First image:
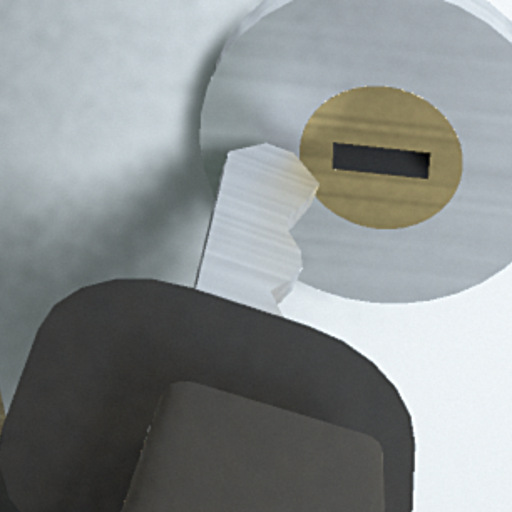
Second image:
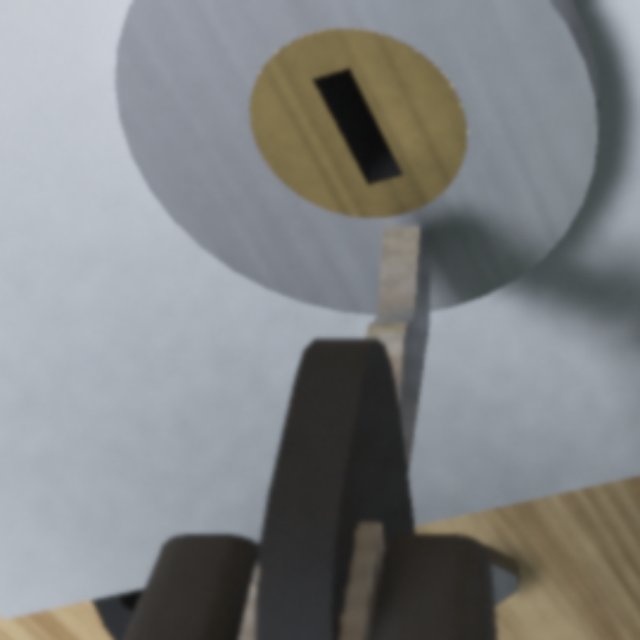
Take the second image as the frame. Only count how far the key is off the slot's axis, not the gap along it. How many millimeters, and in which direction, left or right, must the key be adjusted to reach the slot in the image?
4.8 mm, left
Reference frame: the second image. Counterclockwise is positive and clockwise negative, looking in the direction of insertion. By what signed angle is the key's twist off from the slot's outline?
-18.1°
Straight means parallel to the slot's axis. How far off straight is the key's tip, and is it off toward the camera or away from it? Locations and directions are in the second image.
2.4°, away from the camera
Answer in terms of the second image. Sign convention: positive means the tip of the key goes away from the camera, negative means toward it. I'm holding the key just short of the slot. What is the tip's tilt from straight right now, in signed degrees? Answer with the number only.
2.4
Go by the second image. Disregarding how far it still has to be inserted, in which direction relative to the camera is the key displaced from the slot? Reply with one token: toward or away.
away
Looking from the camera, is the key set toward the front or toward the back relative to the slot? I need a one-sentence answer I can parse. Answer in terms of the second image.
It is set toward the back.
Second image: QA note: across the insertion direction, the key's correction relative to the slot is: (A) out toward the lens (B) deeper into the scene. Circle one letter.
A
